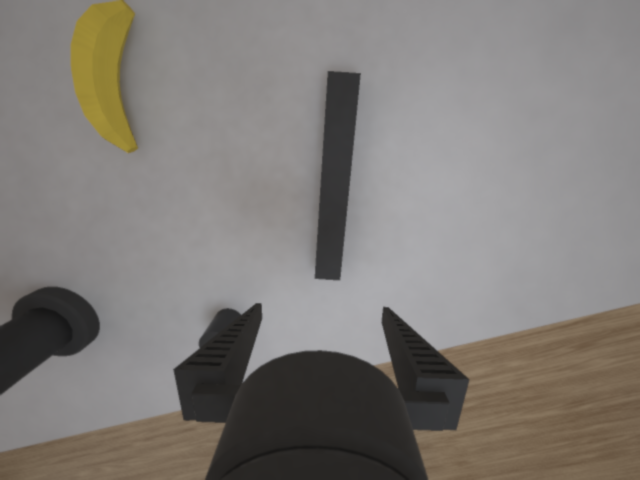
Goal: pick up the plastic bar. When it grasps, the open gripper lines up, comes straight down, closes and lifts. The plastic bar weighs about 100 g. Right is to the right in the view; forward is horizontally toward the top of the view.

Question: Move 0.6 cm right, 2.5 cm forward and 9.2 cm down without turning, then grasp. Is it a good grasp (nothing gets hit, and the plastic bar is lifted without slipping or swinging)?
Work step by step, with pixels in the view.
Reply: Open fingertips: (287, 236) and (370, 239)
Their height above the table: 2.6 cm
Way in: clear.
Between the pads: nothing. They close 0.5 cm short of it.
Answer: No.

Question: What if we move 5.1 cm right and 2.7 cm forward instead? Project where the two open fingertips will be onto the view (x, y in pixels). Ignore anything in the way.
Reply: (334, 276) and (462, 280)

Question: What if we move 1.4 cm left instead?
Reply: (242, 310) and (362, 314)

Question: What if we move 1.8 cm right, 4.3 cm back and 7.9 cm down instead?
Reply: (300, 302) and (381, 304)
